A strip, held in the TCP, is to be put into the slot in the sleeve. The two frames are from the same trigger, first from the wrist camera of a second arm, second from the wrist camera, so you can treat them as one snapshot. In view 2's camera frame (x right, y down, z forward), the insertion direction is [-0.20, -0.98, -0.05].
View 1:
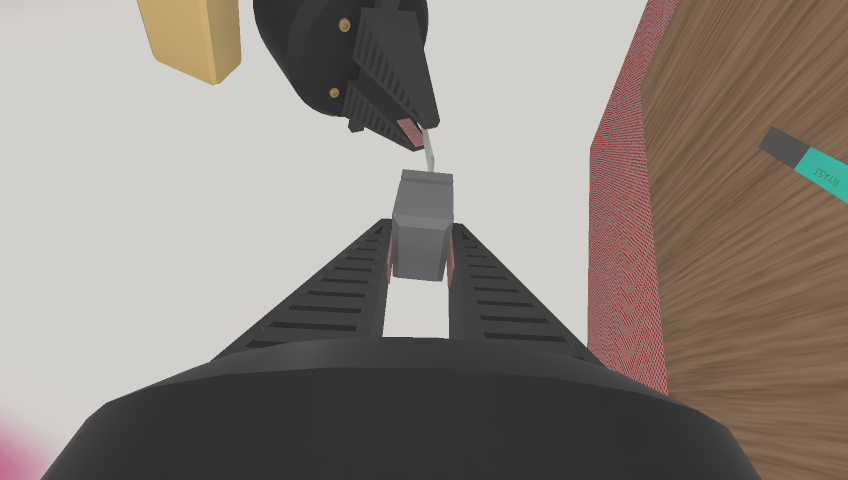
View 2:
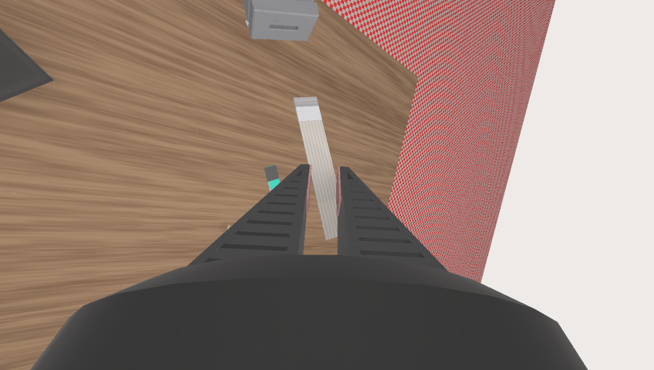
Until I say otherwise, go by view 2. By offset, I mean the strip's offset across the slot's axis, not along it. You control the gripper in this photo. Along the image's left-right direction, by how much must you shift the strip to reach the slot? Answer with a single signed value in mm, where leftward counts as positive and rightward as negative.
+2.5 mm

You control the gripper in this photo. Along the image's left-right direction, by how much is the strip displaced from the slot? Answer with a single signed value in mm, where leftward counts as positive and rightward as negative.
-2.5 mm

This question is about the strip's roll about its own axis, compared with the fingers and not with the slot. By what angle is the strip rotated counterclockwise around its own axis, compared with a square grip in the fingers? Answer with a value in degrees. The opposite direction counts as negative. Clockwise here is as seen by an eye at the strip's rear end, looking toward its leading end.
-17

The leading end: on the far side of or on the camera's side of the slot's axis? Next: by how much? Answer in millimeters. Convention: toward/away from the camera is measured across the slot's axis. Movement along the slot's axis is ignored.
far side, 2.5 mm

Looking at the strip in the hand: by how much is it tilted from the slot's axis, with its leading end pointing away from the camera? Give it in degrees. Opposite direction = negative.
9

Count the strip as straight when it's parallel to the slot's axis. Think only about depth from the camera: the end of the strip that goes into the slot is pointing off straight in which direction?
Away from the camera

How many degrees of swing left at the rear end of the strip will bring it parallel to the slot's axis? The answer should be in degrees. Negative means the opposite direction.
2

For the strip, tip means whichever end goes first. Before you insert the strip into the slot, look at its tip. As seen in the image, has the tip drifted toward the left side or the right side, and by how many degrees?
The left side, 2 degrees

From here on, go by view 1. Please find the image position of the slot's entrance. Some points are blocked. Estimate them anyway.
(425,203)

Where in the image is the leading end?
(432,171)

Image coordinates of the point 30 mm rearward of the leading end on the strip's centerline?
(425,137)

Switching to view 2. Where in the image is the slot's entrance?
(284,28)

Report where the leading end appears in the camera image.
(305,97)

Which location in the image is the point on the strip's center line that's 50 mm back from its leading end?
(333,220)

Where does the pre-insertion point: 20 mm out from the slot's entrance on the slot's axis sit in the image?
(294,80)

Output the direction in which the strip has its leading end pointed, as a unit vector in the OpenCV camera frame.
[-0.23, -0.97, 0.11]

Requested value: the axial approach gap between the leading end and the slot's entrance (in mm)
26.4 mm

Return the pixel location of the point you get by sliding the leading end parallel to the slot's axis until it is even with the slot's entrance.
(291,31)

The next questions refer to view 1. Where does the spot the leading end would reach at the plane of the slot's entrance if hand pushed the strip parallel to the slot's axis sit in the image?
(428,211)
